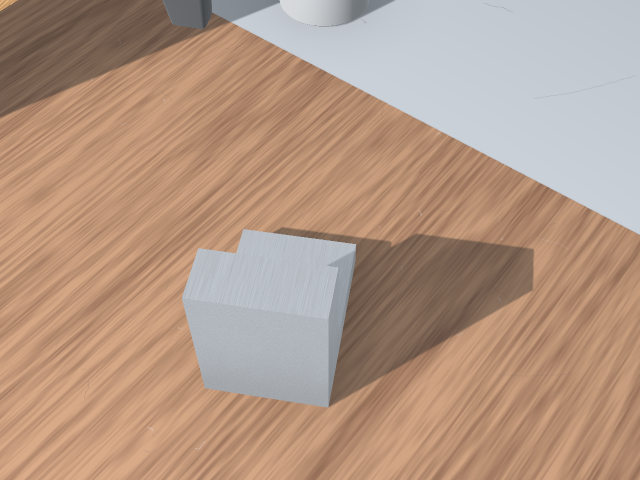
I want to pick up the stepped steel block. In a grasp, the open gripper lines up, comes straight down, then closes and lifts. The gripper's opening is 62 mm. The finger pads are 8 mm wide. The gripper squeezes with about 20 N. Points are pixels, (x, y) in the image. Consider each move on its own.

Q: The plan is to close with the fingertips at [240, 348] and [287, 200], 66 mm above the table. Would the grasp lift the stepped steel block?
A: No

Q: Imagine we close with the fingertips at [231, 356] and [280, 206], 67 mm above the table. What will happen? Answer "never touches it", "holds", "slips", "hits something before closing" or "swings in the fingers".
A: never touches it

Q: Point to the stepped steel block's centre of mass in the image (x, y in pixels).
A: [274, 318]
